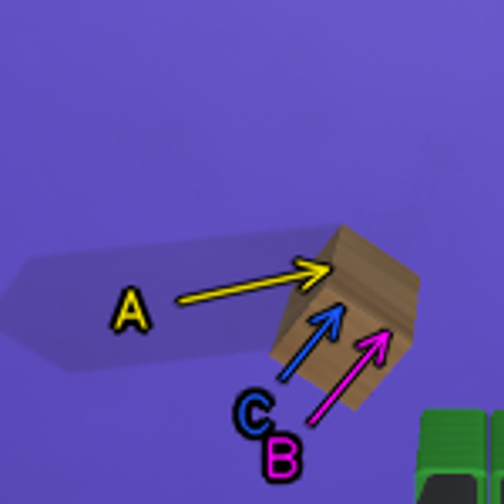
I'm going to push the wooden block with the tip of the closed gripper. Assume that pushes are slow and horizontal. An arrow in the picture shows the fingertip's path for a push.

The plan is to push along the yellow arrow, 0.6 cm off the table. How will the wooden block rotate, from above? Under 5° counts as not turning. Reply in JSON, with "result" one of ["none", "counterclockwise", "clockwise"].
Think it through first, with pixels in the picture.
The push goes from (180, 301) to (326, 269).
In the picture, it goes mostly right.
The center of mass is at (348, 314). Projected to the push's height, it's at (353, 294).
The push's line passes above the center of mass.
Pushing right, above the center of mass, turns it clockwise.
Answer: {"result": "clockwise"}
